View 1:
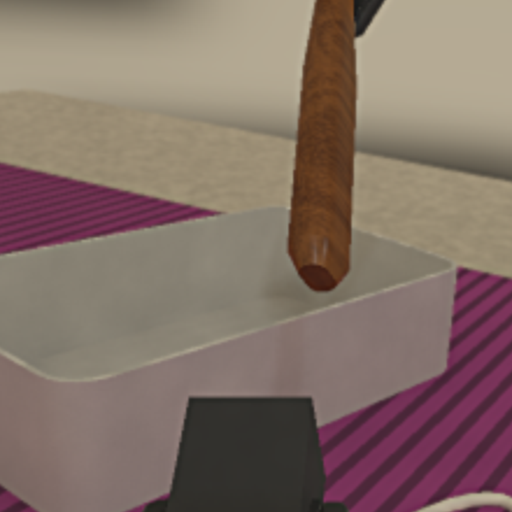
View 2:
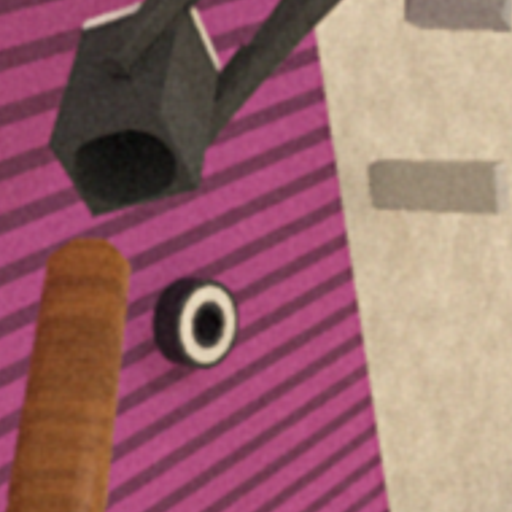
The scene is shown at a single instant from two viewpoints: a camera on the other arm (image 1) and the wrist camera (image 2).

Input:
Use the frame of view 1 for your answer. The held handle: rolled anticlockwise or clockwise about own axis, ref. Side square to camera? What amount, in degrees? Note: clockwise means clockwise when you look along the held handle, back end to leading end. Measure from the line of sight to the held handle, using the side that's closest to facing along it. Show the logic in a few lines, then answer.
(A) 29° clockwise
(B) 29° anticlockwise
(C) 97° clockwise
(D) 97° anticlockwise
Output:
Across its leading end, its midline runs from (304, 282) to (331, 275)
Square to the camera, that would run from (302, 277) to (332, 279)
So it's rolled about 29° clockwise
Answer: A
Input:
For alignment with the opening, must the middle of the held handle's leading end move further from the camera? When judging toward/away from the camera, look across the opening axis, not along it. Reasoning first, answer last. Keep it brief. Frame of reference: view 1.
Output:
View 1: leading end at (317, 278), opening at (261, 436)
View 2: leading end at (91, 250), opening at (124, 168)
Let g be the gap along the axis, d the offset away from view 1's camera, and s the offset to the right in view 1
s ≈ 5.4 mm
In view 1 it looks 25.7 mm out along the axis: 0.85 g - 0.52 d + 0.01 s = 25.7
In view 2 it looks 13.1 mm out along the axis: 0.62 g + 0.58 d - 0.53 s = 13.1
Solving: g = 28.4 mm, d = -2.9 mm
Answer: yes
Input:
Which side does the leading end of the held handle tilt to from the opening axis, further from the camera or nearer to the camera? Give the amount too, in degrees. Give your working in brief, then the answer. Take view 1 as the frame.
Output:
Leading end at (317, 278)
50 mm back along its center line: (331, 67)
If it were straight, that would be at (339, 81)
The difference has a component of 12.7 px nearer to the camera
At about 4.32 px/mm, that's 12.7 / 4.32 = 2.9 mm
Its back end leans asin(2.9 / 50) = 3° that way, so its leading end points further from the camera
Answer: 3° further
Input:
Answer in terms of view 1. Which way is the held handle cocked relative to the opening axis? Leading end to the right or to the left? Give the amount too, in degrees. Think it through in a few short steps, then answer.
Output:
Leading end at (317, 278)
50 mm back along its center line: (331, 67)
If it were straight, that would be at (339, 81)
The difference has a component of 9.8 px to the left
At about 5.36 px/mm, that's 9.8 / 5.36 = 1.8 mm
Its back end leans asin(1.8 / 50) = 2° that way, so its leading end points to the right
Answer: 2° right
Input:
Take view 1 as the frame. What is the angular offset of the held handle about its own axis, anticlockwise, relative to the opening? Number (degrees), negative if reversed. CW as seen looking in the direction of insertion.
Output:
-21
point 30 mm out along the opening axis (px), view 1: (283, 277)
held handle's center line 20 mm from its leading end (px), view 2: (78, 345)
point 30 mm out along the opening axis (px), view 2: (97, 287)
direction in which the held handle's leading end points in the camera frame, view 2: [-0.01, -0.79, 0.61]
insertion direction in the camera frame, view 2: [0.06, -0.79, 0.61]
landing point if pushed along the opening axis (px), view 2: (118, 137)
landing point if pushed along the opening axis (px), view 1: (301, 430)
